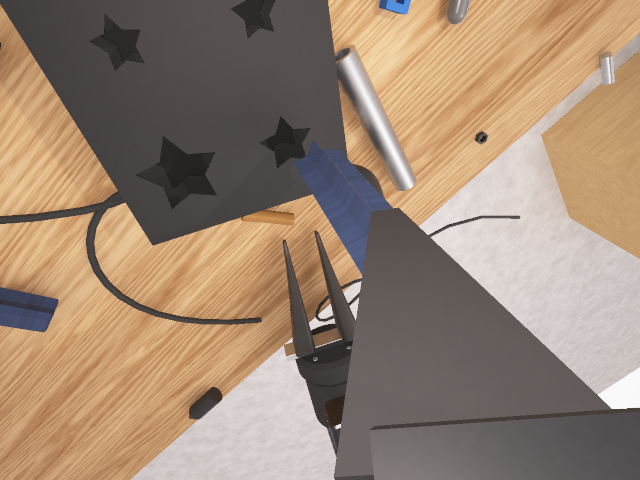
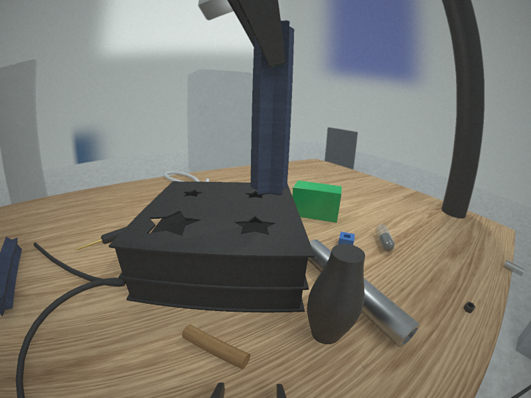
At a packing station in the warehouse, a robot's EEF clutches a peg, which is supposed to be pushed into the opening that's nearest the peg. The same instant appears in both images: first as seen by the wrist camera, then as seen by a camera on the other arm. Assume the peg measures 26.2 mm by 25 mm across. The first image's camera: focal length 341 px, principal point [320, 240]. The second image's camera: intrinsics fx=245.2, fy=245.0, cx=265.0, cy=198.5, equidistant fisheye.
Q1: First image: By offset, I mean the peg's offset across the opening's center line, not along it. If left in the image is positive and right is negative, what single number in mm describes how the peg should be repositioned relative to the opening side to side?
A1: +10 mm
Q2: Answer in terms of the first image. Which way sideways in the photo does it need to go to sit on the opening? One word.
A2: left
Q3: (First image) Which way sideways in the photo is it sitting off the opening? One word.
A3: right
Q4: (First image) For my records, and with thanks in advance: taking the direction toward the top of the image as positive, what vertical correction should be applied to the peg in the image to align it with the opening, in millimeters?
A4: +1 mm
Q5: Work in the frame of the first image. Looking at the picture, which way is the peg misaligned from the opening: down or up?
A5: Down
